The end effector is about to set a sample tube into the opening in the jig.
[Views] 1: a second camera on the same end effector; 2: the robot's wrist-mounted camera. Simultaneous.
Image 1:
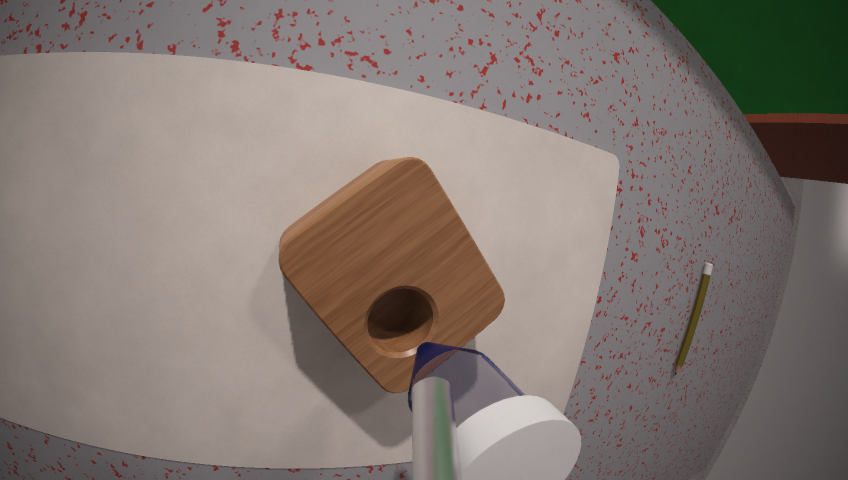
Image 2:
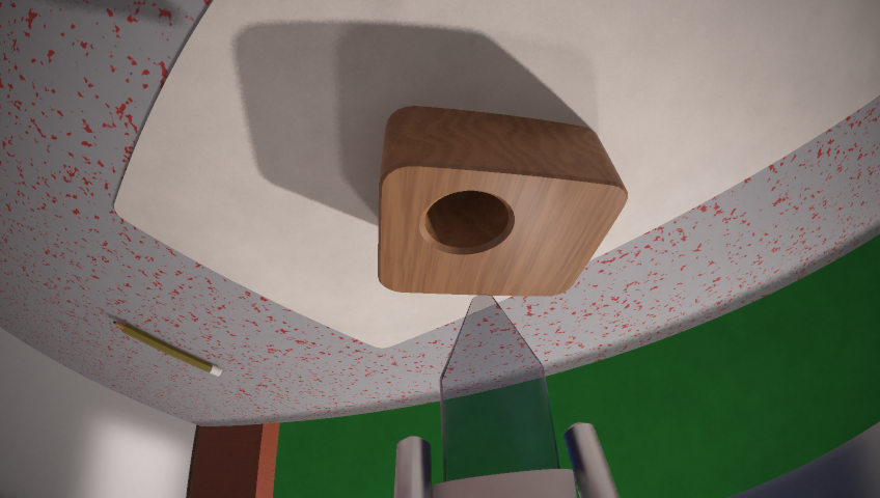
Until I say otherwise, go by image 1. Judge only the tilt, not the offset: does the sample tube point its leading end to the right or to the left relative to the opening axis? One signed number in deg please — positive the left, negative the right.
-2.8
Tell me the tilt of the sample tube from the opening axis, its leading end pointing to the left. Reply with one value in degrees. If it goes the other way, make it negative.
-2.8
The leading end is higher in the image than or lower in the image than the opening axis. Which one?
Higher
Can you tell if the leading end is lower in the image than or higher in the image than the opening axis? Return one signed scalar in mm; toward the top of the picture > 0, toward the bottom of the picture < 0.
1.8
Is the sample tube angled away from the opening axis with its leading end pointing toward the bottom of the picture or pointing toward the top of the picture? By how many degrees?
2.5° up
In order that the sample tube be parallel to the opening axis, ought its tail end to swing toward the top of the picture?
Yes
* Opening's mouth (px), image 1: (402, 323)
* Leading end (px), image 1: (426, 350)
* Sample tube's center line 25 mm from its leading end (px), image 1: (452, 388)
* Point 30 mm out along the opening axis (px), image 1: (428, 352)
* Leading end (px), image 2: (482, 300)
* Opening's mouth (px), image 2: (467, 225)
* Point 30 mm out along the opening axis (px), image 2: (475, 297)
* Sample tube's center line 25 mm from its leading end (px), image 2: (491, 374)
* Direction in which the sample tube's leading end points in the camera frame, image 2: [-0.03, -0.73, 0.69]
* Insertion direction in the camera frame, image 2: [-0.03, -0.77, 0.64]
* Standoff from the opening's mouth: 31.4 mm
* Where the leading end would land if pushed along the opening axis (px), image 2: (473, 225)
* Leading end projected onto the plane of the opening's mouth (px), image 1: (399, 319)
